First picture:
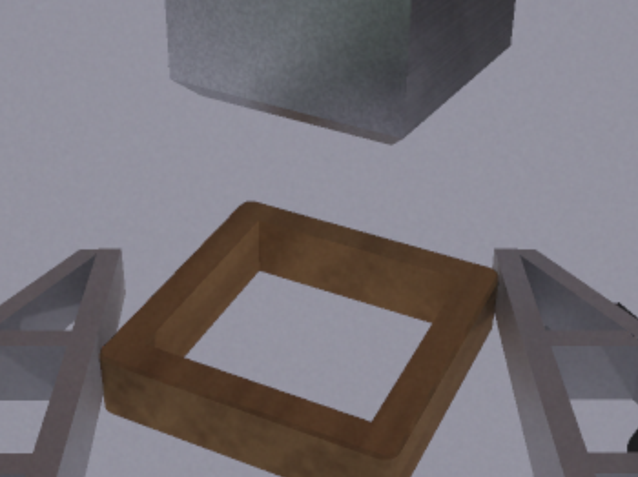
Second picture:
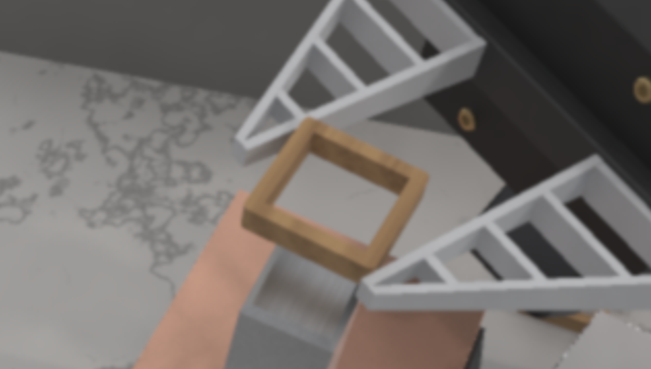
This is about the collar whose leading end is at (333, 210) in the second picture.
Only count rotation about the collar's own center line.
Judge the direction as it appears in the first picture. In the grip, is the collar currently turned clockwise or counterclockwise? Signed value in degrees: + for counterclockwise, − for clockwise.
-26

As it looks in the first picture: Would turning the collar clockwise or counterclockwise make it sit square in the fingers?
Counterclockwise

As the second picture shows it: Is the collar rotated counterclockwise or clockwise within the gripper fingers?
Counterclockwise
